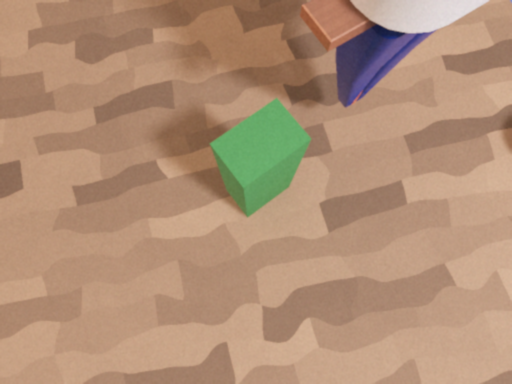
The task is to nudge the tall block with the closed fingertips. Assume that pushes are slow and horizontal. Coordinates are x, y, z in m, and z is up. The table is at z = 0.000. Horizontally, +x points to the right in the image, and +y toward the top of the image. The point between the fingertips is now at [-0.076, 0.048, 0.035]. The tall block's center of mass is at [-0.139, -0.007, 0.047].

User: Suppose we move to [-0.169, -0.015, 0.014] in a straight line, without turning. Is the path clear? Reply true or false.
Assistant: false
